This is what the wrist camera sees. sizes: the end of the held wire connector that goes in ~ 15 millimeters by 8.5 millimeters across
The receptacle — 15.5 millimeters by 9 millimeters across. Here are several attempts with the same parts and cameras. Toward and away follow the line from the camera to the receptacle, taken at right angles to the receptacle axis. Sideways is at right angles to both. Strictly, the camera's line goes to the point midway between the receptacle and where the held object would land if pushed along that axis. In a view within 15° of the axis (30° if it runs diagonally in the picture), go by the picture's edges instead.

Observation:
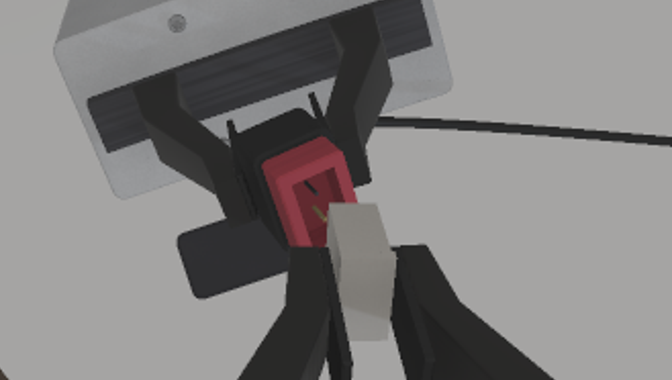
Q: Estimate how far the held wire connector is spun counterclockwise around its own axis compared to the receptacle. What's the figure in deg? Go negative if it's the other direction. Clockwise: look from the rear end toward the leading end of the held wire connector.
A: -18

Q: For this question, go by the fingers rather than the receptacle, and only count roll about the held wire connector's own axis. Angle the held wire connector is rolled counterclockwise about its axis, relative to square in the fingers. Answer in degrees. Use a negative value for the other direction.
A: 0

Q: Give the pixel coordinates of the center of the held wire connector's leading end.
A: (349, 238)

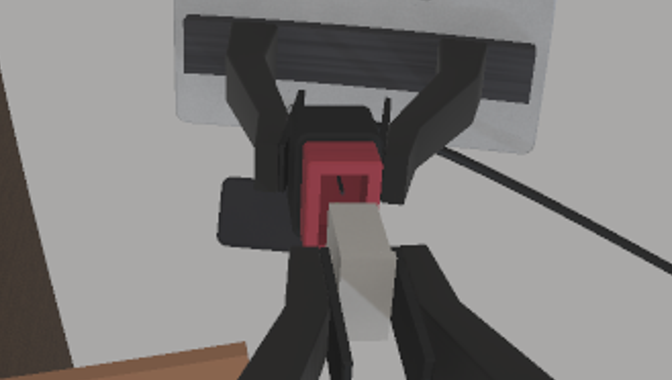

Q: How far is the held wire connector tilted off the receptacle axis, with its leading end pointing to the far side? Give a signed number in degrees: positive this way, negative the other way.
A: 0

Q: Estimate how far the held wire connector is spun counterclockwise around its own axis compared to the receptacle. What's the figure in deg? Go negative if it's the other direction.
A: 0

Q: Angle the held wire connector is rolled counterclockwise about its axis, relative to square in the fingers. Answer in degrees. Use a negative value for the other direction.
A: 0

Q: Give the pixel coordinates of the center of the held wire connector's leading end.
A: (349, 238)

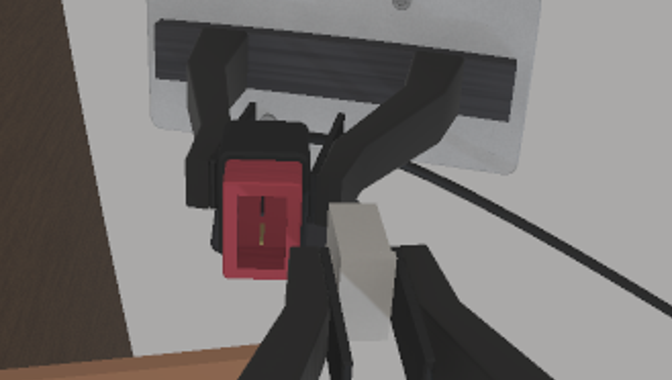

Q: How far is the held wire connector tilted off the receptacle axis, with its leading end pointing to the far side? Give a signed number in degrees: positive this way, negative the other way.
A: 0

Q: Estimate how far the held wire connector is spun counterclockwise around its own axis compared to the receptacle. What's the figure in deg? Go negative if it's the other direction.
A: 0

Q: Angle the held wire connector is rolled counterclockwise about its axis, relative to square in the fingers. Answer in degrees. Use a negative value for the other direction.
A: 0

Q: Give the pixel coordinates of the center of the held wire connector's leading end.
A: (349, 238)

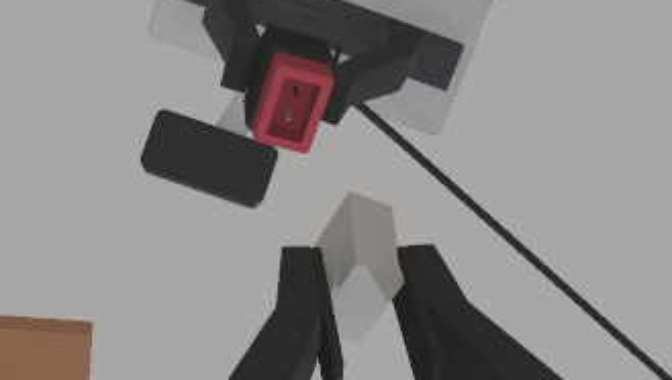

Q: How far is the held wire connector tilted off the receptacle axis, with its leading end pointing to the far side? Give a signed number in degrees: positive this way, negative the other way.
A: -9

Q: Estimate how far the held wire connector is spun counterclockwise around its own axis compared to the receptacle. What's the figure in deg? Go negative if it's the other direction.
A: -7

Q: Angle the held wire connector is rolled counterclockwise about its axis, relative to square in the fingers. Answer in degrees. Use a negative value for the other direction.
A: -23

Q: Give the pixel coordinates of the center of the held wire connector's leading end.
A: (351, 227)

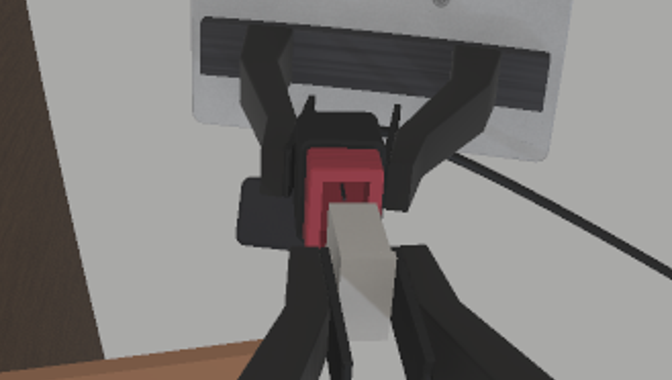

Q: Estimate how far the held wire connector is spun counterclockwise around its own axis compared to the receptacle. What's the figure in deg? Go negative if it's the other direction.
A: 0

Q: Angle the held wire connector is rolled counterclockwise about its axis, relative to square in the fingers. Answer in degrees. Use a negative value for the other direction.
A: 0

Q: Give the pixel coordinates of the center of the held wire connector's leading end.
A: (349, 238)

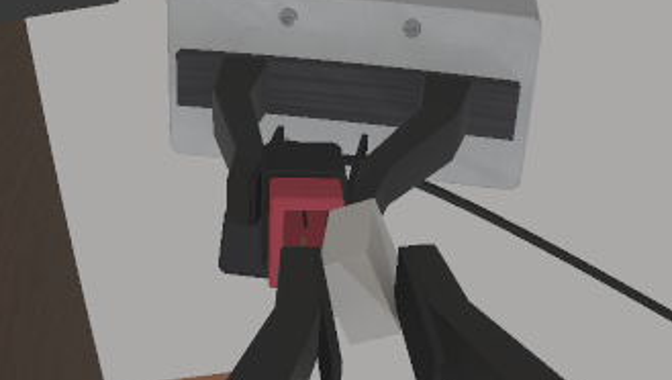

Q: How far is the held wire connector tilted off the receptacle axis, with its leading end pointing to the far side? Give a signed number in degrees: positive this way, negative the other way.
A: -1

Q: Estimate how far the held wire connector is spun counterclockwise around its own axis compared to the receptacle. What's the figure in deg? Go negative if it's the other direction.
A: 24

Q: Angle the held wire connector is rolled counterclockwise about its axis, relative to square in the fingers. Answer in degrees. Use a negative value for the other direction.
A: 25

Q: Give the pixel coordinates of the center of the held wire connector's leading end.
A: (366, 237)

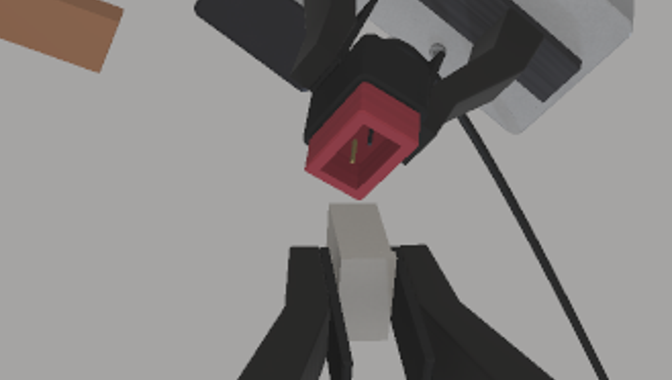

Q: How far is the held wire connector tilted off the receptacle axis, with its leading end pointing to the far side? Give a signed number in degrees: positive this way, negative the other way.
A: 17

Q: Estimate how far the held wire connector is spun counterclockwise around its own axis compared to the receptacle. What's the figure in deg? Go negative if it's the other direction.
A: 30

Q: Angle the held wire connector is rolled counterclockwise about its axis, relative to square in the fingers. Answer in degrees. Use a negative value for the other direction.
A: 0

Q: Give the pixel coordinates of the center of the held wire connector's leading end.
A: (349, 238)

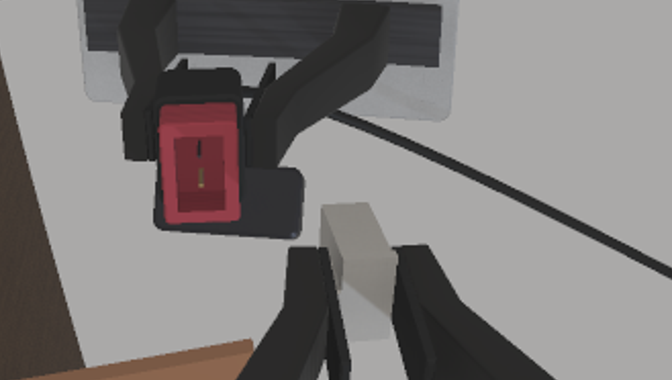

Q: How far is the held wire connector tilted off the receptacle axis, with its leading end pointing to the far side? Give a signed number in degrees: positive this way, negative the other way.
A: -1

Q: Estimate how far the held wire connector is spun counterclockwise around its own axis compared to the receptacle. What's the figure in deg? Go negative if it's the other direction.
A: -2

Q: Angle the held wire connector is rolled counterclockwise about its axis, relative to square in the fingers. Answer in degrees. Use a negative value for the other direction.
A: 0

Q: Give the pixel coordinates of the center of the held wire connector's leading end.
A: (342, 238)
